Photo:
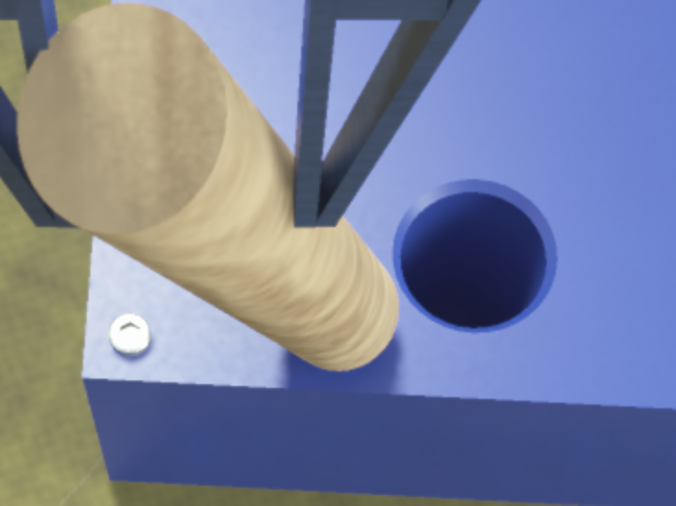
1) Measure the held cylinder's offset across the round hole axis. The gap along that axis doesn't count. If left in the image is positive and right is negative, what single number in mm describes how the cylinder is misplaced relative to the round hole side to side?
+14.0 mm

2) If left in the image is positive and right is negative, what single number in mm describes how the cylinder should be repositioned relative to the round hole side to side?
-14.0 mm

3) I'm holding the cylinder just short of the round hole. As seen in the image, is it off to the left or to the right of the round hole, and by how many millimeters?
To the left, 14.0 mm

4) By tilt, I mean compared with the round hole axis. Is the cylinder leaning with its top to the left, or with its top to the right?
Top to the left

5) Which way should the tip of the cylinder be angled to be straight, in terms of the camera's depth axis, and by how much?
Toward the camera, 20°

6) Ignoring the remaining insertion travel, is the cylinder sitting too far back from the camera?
No.

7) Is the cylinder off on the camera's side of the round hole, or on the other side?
the camera's side

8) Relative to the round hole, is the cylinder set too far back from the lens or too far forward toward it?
Too far forward toward the lens, 13.4 mm.
